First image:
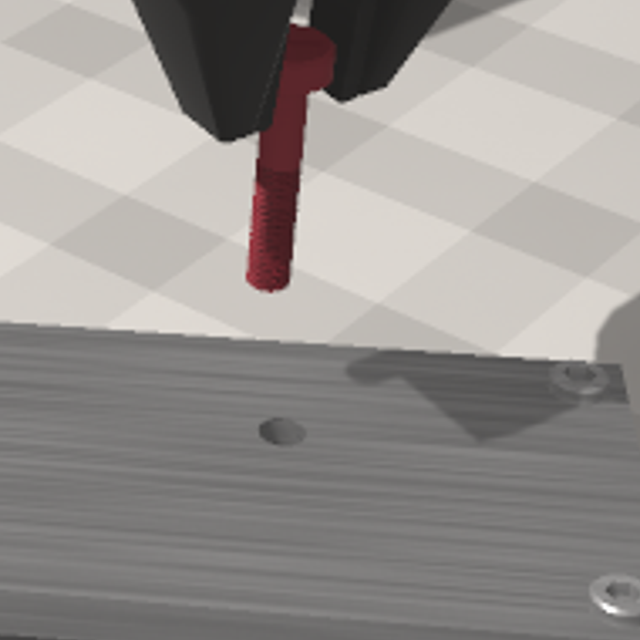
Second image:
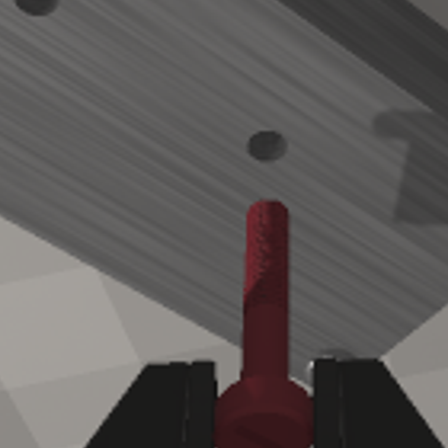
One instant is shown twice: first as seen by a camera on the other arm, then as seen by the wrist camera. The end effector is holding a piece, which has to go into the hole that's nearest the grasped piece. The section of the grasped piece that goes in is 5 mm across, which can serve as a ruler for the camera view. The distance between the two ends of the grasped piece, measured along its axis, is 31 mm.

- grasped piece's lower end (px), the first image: (267, 281)
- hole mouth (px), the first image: (282, 432)
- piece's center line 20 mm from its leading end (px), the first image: (282, 127)
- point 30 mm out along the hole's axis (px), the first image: (305, 209)
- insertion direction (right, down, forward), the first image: [0.03, 0.86, 0.51]
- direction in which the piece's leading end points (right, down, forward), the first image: [0.03, 0.86, 0.51]
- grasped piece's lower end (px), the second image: (268, 213)
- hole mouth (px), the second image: (267, 146)
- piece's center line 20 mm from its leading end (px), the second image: (265, 352)
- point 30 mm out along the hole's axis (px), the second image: (264, 325)
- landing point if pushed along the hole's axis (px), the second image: (269, 117)
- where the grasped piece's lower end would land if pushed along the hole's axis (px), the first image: (255, 409)

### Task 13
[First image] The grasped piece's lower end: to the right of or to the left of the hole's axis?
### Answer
left

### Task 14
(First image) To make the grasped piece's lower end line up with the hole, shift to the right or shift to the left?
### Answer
right

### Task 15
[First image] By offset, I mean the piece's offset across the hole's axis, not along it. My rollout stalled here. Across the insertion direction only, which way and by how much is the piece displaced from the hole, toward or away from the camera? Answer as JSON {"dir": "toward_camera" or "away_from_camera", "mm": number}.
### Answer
{"dir": "away_from_camera", "mm": 3.7}

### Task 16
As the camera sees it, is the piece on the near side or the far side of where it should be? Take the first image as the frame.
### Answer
the far side

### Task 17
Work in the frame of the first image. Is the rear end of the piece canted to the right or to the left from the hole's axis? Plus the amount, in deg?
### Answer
0°

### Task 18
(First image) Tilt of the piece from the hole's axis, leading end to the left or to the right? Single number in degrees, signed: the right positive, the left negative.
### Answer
0

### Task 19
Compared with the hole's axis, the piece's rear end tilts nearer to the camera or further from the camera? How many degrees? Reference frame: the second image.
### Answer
0°
